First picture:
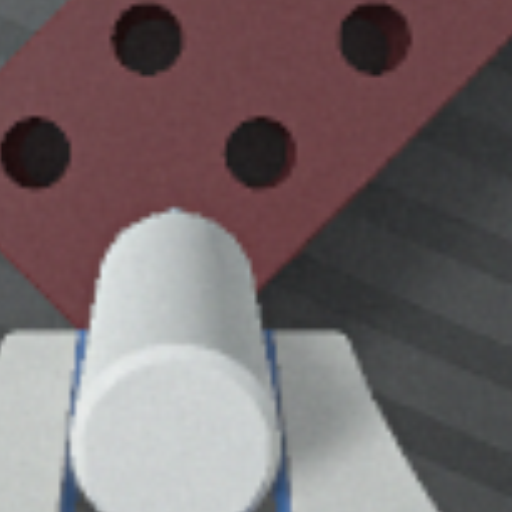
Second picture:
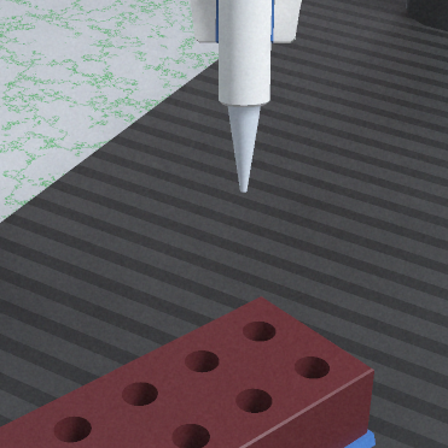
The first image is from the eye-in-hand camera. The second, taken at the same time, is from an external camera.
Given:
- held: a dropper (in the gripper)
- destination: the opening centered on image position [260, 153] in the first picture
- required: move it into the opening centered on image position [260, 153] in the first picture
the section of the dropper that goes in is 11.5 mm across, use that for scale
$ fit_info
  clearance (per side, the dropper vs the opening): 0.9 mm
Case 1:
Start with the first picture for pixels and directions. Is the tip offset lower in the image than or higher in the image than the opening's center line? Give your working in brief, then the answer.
Tip at (175, 215), opening at (260, 153)
Gap along the axis ≈ 70.6 mm
Pushed straight in, it lands at (184, 199)
Its miss has a component of 45.8 px down in the image
Scale that way ≈ 5.45 px/mm
Offset = 45.8 / 5.45 = 8.4 mm
So: lower
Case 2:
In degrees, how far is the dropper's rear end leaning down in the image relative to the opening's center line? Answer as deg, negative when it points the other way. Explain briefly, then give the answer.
Tip at (175, 215)
50 mm back along its center line: (175, 341)
If it were straight, that would be at (164, 238)
The difference has a component of 104.5 px down in the image
At about 10.17 px/mm, that's 104.5 / 10.17 = 10.3 mm
Its rear end leans asin(10.3 / 50) = 12° that way, so its tip points up in the image
So: 12
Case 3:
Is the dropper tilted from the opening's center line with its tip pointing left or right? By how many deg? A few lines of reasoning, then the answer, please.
Tip at (175, 215)
50 mm back along its center line: (175, 341)
If it were straight, that would be at (164, 238)
The difference has a component of 11.1 px right
At about 10.09 px/mm, that's 11.1 / 10.09 = 1.1 mm
Its rear end leans asin(1.1 / 50) = 1° that way, so its tip points left
So: 1° left
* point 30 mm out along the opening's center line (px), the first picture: (267, 153)
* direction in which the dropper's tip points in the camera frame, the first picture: [0.00, -0.23, 0.97]
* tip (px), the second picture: (243, 191)
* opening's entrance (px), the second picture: (201, 361)
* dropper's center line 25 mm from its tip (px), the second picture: (244, 121)
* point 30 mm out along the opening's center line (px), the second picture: (201, 297)
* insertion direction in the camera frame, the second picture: [0.01, 0.83, 0.55]
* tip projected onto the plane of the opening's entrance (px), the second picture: (240, 349)
